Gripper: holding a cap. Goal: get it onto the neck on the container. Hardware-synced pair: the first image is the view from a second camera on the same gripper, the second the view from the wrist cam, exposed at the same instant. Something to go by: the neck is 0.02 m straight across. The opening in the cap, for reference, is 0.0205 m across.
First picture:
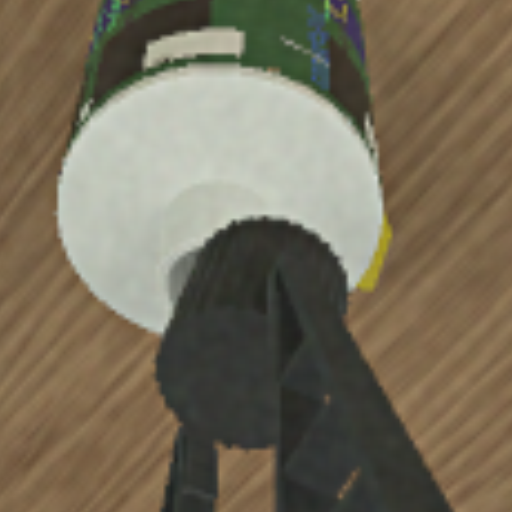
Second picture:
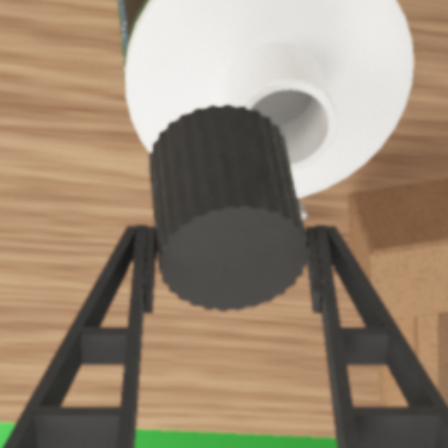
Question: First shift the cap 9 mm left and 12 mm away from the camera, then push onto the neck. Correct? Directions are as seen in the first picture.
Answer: Not yet. Swing the cap's tail end 10 deg right and 5 deg away from the camera, pivoting on its leading end. Then make that move, and guide it straight on.
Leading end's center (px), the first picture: (271, 285)
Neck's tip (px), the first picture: (215, 286)
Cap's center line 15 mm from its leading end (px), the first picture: (252, 340)
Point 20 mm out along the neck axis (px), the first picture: (210, 364)
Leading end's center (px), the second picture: (217, 158)
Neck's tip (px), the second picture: (286, 128)
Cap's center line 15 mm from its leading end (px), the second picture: (227, 217)
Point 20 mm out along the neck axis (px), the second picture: (303, 183)
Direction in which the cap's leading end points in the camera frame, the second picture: [-0.10, -0.71, 0.70]
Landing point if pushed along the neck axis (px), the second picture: (209, 117)
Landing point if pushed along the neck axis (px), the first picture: (271, 229)
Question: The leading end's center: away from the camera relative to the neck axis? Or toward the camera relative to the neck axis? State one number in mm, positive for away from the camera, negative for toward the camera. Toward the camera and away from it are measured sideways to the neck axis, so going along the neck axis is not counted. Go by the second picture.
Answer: -7
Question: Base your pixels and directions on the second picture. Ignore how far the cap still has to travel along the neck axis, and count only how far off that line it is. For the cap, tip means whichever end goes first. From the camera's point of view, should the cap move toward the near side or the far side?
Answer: Toward the far side.
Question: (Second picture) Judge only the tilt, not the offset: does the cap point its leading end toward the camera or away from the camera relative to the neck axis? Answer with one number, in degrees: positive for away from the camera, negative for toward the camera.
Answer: -11
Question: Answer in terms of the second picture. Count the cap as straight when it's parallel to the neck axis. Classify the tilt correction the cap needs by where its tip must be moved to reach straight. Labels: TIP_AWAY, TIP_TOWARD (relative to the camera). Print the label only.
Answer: TIP_AWAY
